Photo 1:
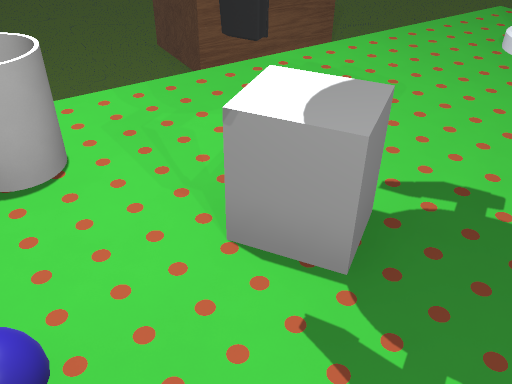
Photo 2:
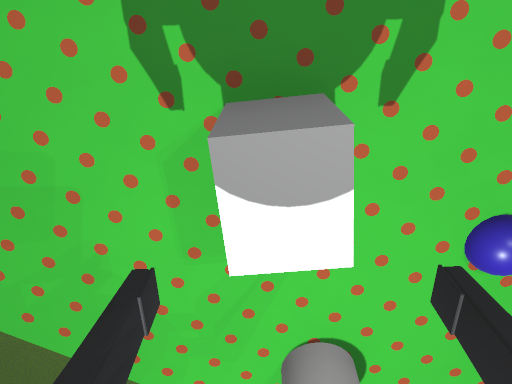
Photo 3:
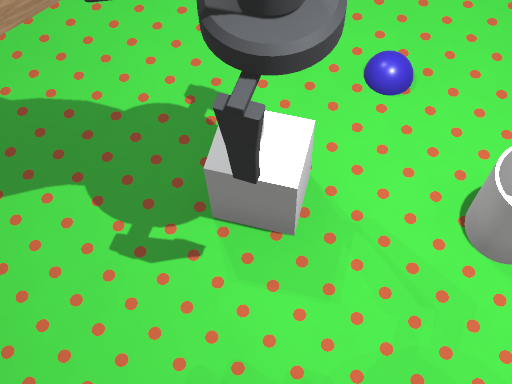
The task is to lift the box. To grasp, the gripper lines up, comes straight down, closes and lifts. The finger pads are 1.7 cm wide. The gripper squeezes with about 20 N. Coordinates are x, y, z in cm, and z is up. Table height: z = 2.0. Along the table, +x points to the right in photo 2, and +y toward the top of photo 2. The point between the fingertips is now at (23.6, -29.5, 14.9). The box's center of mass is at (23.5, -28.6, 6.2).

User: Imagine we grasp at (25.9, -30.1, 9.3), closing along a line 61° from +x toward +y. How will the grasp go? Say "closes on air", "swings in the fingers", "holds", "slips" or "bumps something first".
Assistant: slips
